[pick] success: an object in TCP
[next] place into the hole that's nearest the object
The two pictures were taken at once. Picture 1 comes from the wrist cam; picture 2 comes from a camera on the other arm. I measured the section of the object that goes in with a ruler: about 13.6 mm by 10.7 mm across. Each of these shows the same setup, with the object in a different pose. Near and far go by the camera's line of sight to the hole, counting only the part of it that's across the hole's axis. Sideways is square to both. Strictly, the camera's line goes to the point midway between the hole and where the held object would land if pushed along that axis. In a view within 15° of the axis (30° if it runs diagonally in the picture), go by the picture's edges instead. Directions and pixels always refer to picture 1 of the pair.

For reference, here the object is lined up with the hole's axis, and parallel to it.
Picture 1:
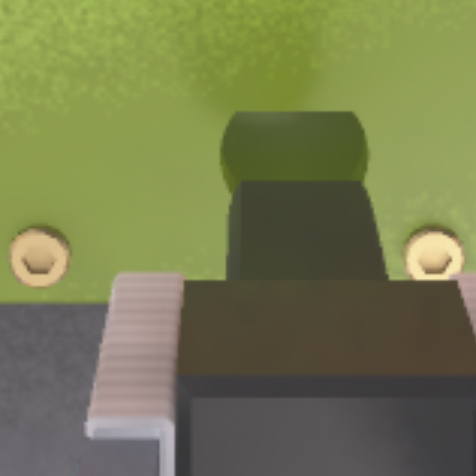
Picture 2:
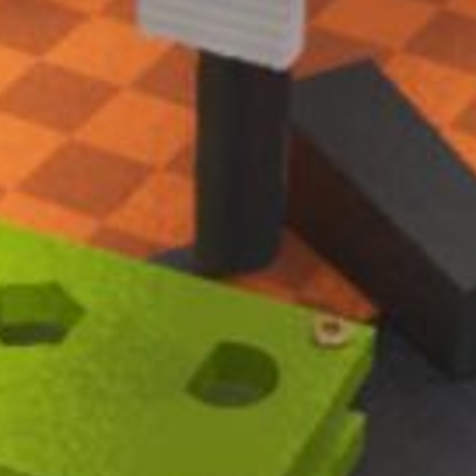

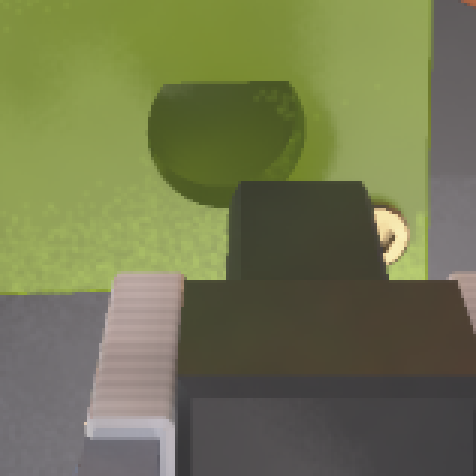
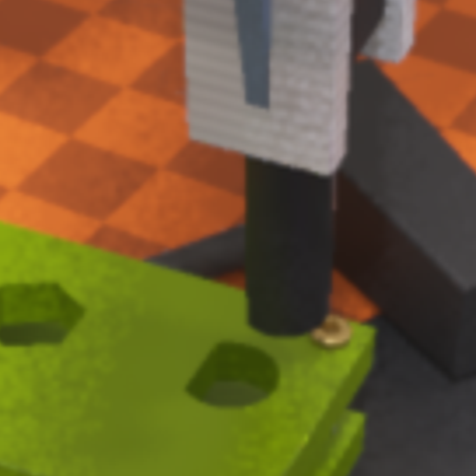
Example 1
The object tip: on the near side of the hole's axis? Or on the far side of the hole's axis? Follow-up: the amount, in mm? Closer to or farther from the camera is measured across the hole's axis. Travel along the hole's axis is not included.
7.8 mm to the far side

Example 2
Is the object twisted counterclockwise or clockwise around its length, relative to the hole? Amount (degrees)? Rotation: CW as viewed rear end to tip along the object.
0°
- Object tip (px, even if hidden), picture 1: (300, 220)
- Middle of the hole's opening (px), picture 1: (226, 131)
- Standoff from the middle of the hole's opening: 10.2 mm
